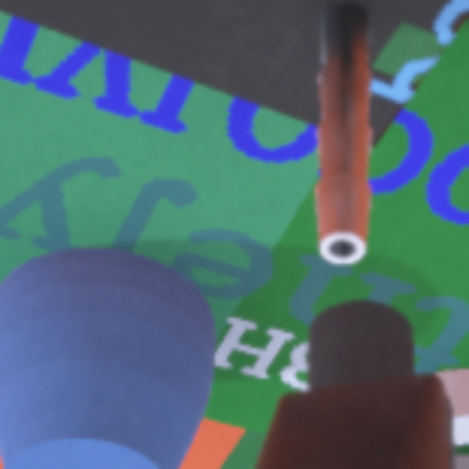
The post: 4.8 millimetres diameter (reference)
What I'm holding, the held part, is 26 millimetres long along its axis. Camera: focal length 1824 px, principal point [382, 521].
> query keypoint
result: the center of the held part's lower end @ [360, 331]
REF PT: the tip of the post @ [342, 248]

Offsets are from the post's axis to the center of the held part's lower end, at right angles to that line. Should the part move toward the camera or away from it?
away
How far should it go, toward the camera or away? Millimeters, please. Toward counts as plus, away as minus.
-1.1 mm
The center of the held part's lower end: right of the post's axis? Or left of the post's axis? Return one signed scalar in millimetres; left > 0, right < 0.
-1.6
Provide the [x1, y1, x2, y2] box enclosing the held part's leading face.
[308, 297, 413, 364]
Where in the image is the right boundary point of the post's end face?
[365, 249]
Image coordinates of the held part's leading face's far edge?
[360, 365]
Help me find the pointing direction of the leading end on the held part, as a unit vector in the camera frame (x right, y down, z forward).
[-0.01, -0.83, 0.56]
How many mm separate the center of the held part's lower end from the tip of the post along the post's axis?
9.6 mm
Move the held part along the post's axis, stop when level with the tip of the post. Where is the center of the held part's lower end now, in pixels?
[361, 239]
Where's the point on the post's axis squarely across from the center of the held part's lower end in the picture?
[341, 340]
